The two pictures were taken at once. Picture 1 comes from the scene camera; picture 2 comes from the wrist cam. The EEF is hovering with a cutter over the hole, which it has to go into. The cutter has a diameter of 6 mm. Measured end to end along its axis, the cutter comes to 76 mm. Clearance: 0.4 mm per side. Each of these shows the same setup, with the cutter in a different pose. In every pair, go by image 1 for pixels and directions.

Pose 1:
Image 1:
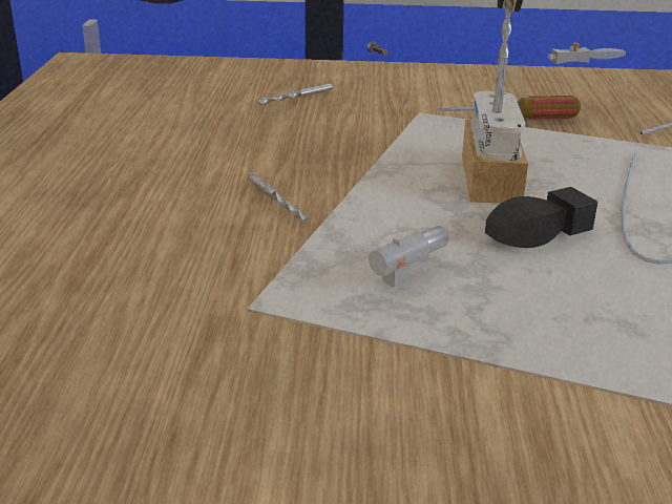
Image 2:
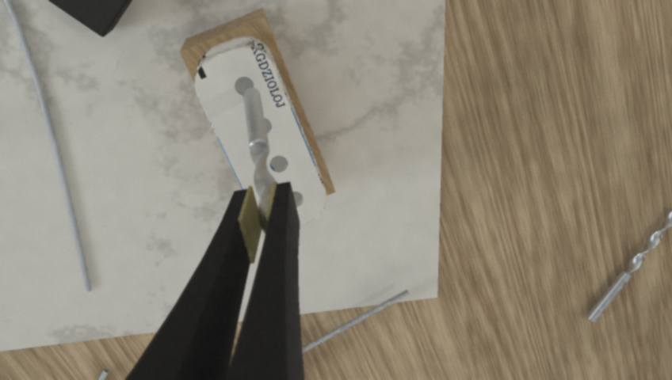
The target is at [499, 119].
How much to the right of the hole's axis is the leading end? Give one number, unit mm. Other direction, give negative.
-1.8
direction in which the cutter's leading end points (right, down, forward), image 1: [-0.06, 0.96, 0.27]
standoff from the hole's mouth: 4.4 mm

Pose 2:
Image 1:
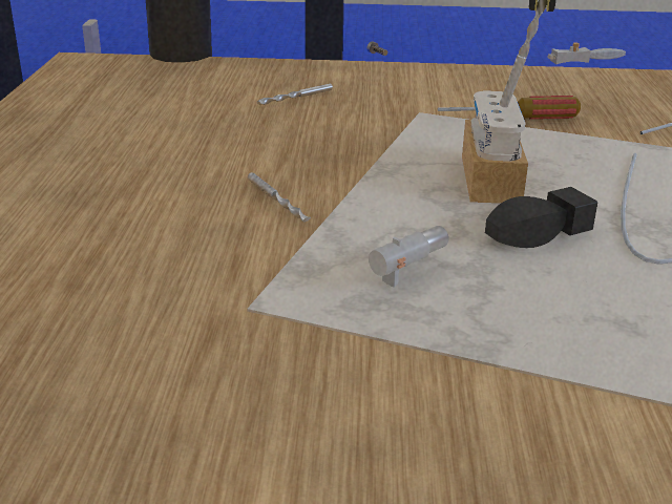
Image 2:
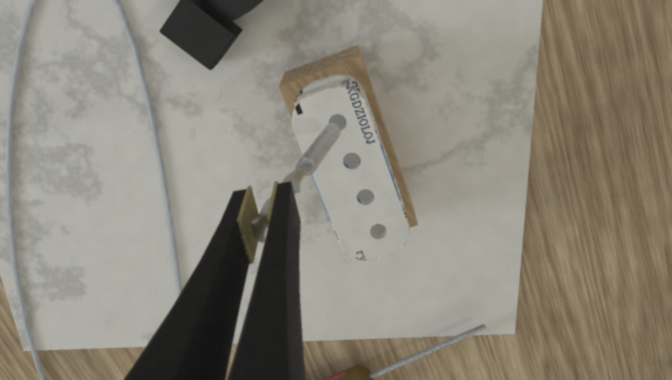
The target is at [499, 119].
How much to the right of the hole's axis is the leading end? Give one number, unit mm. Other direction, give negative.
1.6
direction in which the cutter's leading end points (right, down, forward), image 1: [-0.25, 0.82, 0.51]
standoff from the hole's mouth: 9.4 mm

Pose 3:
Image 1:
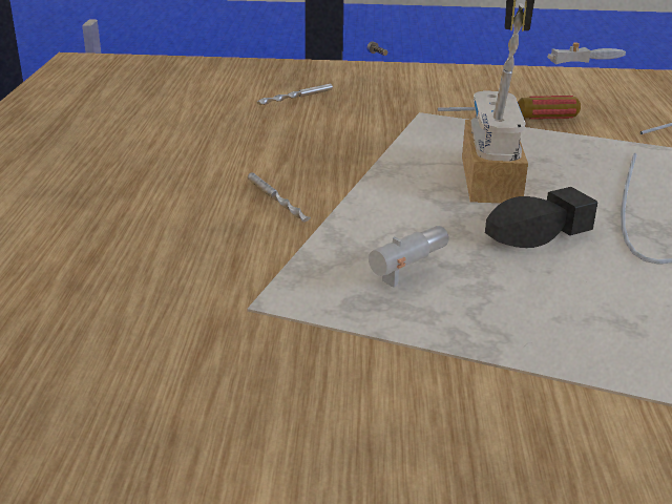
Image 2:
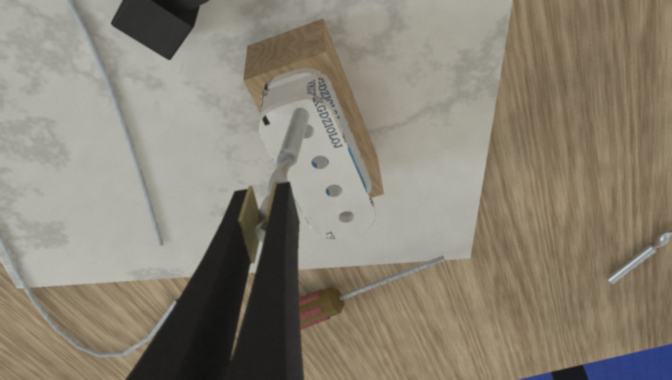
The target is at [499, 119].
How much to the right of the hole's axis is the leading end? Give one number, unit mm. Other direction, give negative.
-1.0
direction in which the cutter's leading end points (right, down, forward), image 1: [-0.05, 0.74, 0.67]
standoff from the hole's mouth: 4.8 mm

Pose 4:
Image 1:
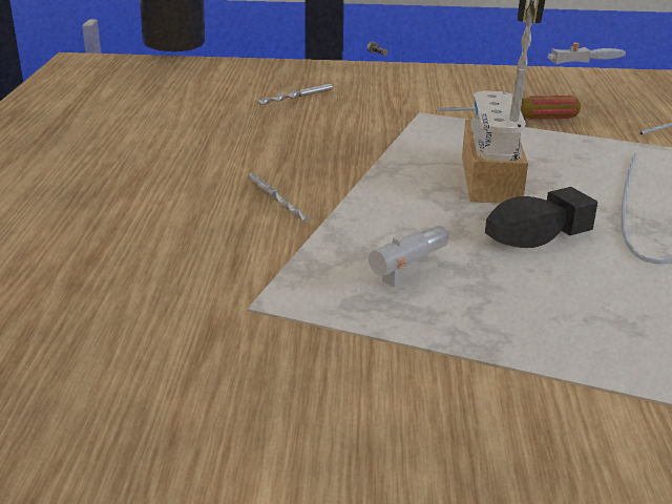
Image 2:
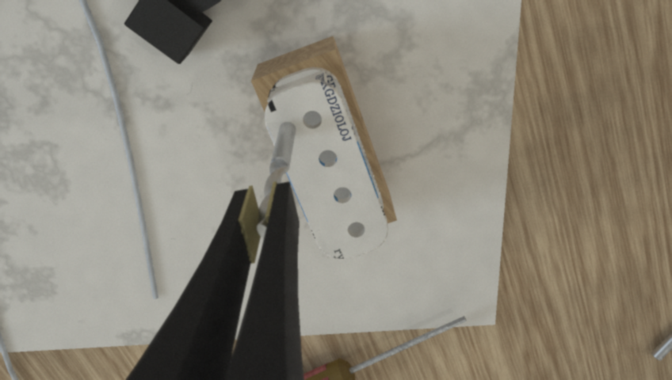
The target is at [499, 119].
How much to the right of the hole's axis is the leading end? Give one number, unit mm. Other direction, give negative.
9.3
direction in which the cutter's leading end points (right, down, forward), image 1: [-0.04, 0.87, 0.48]
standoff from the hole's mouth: 0.2 mm

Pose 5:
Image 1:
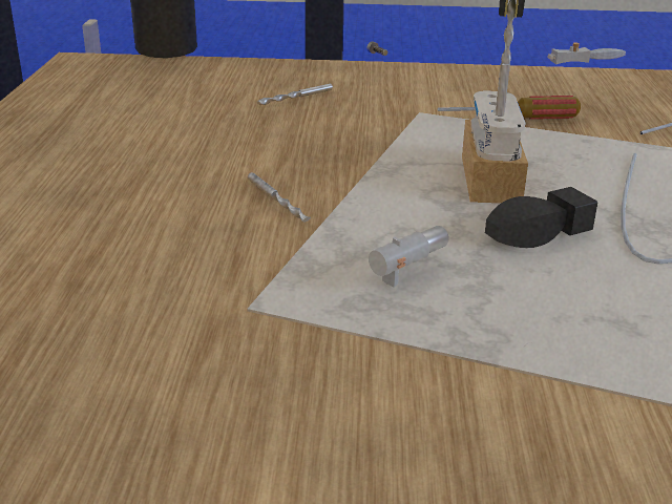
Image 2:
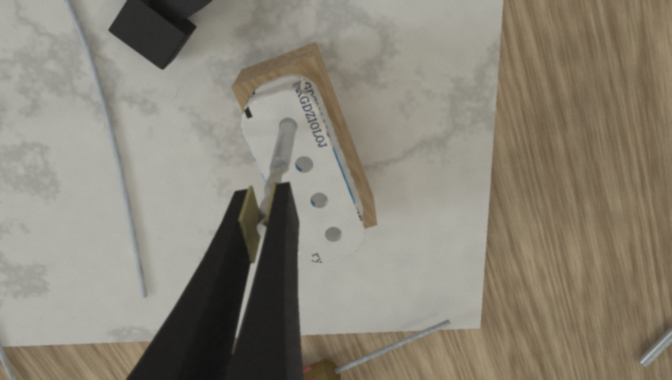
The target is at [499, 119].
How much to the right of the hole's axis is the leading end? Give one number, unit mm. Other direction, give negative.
0.0
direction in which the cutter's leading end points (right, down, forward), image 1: [-0.02, 0.88, 0.48]
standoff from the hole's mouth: 3.0 mm
